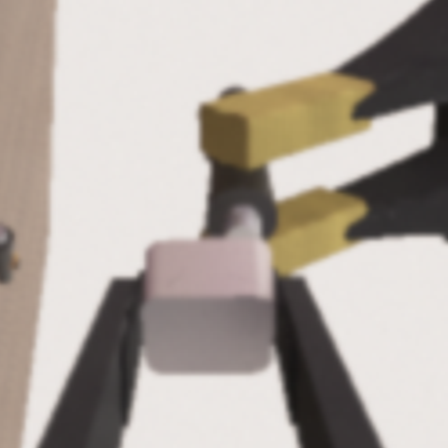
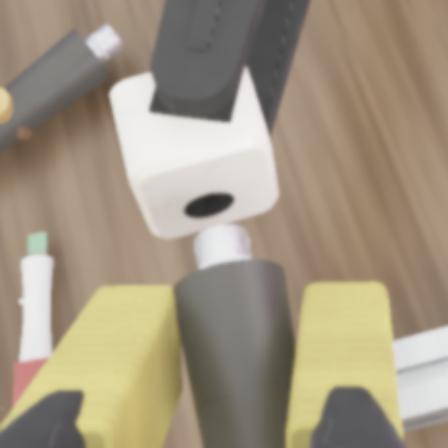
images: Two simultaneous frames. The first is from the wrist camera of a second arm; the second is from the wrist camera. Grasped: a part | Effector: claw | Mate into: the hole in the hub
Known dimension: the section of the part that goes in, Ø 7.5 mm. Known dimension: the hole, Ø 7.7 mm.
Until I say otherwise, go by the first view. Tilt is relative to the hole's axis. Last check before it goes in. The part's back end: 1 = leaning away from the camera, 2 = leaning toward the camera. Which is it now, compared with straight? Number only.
1
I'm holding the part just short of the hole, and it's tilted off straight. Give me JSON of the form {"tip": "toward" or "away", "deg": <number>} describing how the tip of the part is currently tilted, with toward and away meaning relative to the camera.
{"tip": "toward", "deg": 5}
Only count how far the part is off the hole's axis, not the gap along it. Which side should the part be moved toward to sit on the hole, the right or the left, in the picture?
left
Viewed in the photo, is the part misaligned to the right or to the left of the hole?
Right
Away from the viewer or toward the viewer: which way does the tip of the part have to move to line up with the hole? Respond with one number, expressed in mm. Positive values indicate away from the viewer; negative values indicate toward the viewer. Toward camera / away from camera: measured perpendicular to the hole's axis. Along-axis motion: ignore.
0
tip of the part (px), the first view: [242, 240]
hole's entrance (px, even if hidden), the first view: [191, 278]
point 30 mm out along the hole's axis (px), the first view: [192, 182]
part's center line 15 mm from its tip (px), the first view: [240, 198]
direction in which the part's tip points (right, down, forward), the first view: [0.02, 0.63, -0.77]
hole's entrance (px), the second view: [209, 205]
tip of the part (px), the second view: [220, 236]
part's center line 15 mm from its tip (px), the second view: [238, 340]
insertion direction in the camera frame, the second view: [-0.30, -0.81, 0.50]
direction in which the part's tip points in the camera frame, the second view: [-0.22, -0.83, 0.51]
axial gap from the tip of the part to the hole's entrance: 10 mm
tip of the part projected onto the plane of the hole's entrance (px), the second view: [203, 173]
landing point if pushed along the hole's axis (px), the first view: [244, 275]
